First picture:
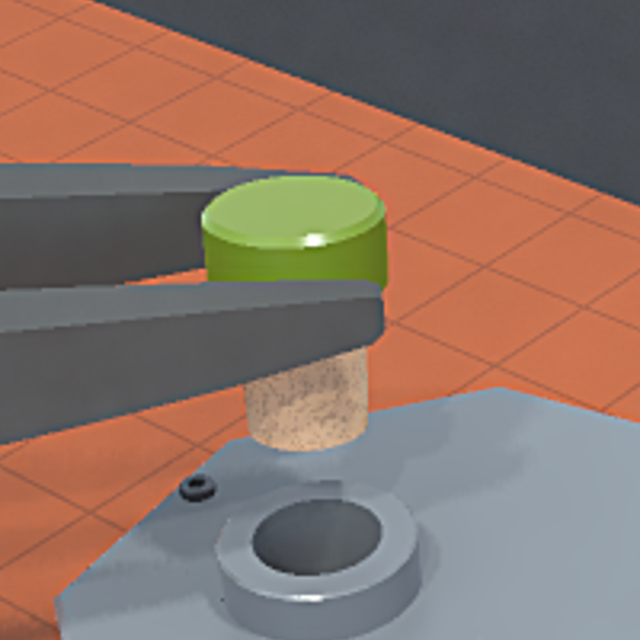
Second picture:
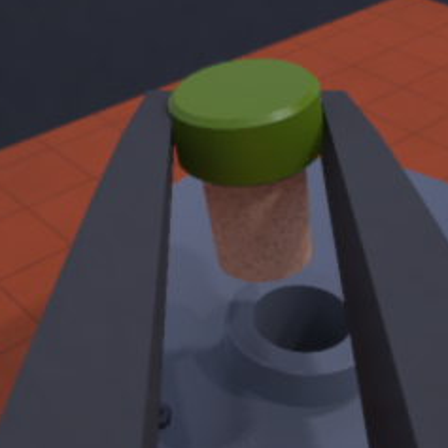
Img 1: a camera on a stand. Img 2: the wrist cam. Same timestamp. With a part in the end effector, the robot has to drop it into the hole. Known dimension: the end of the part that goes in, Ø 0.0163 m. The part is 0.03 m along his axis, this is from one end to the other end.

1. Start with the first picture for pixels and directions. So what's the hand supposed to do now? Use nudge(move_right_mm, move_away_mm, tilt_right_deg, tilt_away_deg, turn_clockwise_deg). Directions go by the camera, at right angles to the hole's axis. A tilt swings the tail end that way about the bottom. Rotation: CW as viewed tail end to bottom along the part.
nudge(-0.6, -6.7, -3, -8, 0)
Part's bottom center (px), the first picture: (308, 424)
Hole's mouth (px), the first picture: (317, 536)
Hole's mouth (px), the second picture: (302, 317)
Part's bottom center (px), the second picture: (264, 253)
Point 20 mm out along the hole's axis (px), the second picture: (308, 220)
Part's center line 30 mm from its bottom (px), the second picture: (242, 88)
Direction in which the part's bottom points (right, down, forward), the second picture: [0.13, 0.89, 0.43]
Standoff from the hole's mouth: 13.0 mm
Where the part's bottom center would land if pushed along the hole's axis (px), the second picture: (262, 314)
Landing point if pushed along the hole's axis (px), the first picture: (318, 506)

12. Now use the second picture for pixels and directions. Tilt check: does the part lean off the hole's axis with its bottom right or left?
Right

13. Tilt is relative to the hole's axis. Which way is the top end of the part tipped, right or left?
It's tipped left.
